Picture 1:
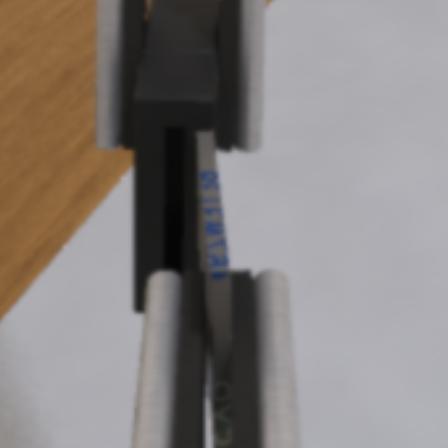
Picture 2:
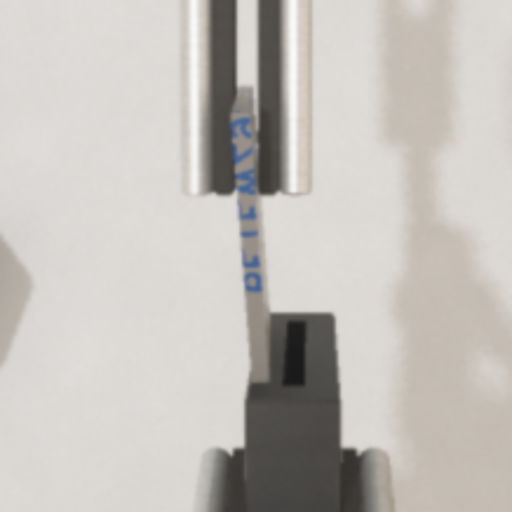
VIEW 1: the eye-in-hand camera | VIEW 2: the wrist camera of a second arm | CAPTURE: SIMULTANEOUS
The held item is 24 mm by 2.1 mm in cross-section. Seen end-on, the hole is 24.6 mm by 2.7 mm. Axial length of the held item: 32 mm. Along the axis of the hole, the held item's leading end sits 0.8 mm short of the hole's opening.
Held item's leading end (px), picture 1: (206, 214)
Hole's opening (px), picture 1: (174, 210)
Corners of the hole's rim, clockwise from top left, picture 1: (164, 126), (185, 126), (182, 290), (163, 290)
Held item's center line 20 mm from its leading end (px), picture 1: (215, 304)
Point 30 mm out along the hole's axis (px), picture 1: (161, 366)
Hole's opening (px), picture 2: (295, 350)
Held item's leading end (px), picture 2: (261, 344)
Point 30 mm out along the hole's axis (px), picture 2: (294, 117)
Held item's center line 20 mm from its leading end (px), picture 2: (250, 191)
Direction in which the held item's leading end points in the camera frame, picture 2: [0.06, 0.99, 0.14]
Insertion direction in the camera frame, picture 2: [0.00, 1.00, 0.09]
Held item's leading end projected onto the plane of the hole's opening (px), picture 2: (261, 350)
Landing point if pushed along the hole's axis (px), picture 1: (206, 211)

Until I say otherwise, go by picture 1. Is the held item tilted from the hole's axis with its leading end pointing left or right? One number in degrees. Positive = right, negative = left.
-3.6

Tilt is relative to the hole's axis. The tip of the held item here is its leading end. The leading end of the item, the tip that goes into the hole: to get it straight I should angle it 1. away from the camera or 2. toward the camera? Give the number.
2

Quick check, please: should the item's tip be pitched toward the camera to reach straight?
Yes

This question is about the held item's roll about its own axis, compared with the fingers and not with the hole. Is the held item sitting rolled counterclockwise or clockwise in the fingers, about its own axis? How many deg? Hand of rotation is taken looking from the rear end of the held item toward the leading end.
0.1 degrees counterclockwise

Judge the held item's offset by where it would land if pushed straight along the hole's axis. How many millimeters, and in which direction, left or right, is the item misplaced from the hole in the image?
4.3 mm, right

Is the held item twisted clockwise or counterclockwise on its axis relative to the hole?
Counterclockwise

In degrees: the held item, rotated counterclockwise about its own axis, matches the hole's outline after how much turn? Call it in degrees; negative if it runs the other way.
-2.3
